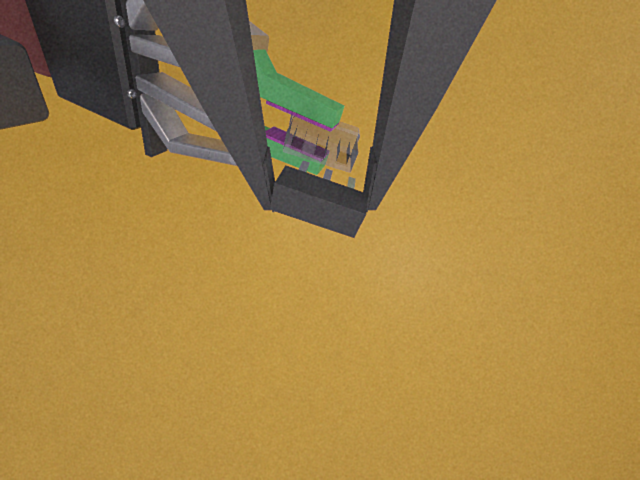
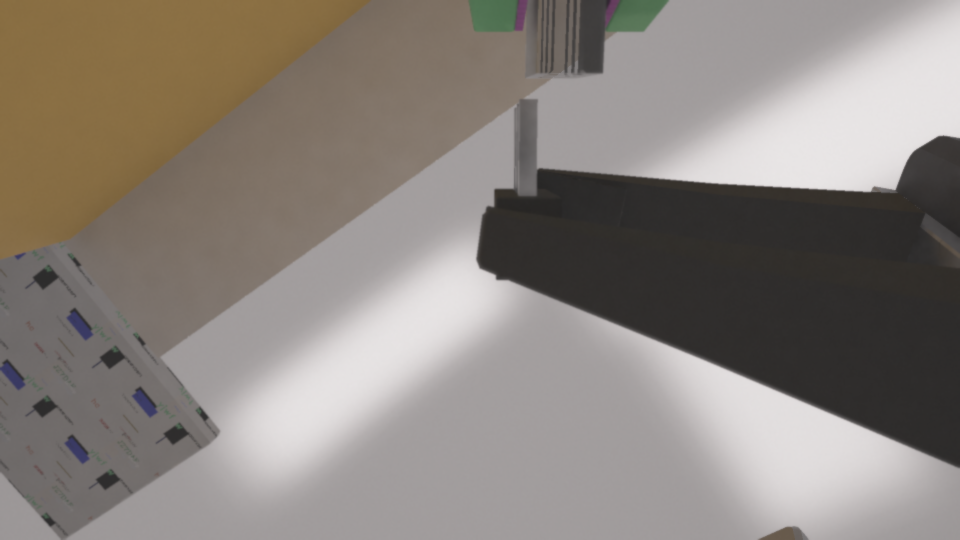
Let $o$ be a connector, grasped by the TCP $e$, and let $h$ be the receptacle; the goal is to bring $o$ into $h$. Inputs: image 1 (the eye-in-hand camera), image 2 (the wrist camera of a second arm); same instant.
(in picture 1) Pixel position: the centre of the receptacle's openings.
(320, 151)
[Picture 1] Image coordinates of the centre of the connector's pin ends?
(328, 172)
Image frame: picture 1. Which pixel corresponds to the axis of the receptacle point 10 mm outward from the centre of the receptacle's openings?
(318, 160)
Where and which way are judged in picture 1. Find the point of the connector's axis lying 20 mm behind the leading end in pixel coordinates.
(322, 192)
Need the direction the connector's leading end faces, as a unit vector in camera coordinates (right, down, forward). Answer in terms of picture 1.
[0.16, -0.63, 0.76]
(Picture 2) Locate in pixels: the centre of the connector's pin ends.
(524, 104)
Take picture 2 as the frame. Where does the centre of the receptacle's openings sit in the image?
(559, 76)
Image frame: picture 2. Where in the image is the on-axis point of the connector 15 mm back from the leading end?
(524, 173)
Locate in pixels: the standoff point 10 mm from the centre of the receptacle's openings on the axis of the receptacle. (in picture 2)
(557, 125)
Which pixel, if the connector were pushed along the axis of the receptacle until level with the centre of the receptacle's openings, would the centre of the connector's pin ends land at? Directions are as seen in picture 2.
(525, 77)
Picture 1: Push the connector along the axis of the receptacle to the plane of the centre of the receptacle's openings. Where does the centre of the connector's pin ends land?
(329, 167)
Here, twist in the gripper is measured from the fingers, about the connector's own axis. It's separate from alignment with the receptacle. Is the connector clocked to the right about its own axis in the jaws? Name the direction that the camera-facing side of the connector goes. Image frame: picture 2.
yes
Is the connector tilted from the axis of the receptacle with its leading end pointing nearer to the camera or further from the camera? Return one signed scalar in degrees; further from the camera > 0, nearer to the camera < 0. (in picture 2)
+5
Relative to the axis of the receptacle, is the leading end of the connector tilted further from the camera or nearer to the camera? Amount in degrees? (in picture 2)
further, 5 degrees
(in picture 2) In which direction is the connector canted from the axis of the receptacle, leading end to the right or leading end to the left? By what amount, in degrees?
left, 1 degree
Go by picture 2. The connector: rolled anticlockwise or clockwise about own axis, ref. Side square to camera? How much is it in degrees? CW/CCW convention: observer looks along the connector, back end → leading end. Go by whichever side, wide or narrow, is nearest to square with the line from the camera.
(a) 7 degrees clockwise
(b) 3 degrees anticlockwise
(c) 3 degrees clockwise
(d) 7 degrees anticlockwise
c
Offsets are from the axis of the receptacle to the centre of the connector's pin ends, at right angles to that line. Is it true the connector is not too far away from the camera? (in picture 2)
No
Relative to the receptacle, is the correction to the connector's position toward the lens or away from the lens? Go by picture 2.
Toward the lens
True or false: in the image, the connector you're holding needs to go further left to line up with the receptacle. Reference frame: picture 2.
False
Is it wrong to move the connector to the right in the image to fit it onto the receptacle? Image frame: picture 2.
No
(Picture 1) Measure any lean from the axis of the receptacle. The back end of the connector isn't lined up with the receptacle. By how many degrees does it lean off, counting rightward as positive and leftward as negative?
-5°
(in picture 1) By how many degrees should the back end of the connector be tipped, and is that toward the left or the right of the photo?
5°, toward the right.
